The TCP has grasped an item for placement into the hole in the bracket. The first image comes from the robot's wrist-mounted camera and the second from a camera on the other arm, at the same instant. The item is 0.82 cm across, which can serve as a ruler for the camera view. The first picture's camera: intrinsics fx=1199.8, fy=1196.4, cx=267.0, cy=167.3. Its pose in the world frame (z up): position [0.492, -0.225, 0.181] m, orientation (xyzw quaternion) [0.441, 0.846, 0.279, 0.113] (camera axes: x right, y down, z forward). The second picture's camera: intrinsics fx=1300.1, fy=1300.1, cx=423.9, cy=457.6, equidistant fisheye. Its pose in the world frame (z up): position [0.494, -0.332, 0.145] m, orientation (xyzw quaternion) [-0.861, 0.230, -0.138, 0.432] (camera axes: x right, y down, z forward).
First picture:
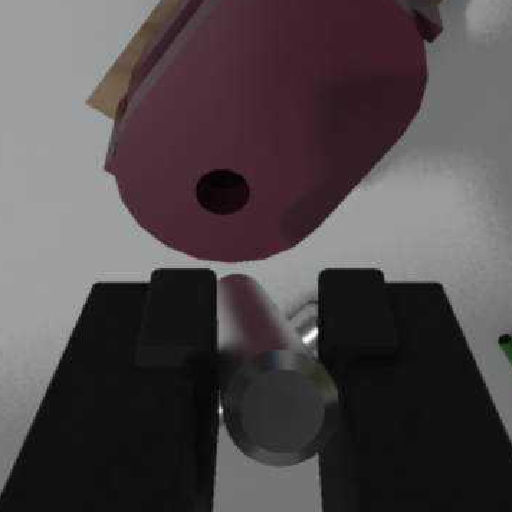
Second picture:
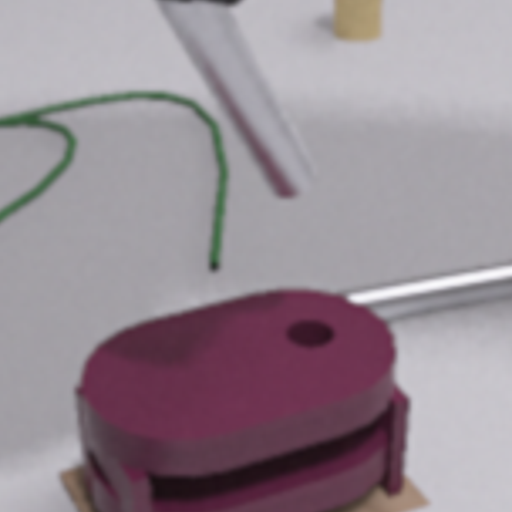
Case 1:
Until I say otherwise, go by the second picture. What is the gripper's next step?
Tilt the item's tail end 18° right and 29° away from the camera, pivoting on its tip. Move the item 4 mm right. Then slide it straight in.
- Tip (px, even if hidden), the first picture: x=236, y=303
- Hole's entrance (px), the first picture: x=222, y=192
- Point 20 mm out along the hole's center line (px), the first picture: x=217, y=270
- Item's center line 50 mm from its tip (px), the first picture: x=259, y=356
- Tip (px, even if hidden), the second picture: x=293, y=180
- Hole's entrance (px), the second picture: x=309, y=333
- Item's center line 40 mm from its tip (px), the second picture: x=204, y=25
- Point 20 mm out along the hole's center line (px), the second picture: x=313, y=233
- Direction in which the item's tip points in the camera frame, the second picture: [0.22, 0.35, 0.91]
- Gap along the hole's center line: 30 mm
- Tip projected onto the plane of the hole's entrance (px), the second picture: x=289, y=334
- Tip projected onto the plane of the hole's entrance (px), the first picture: x=242, y=182
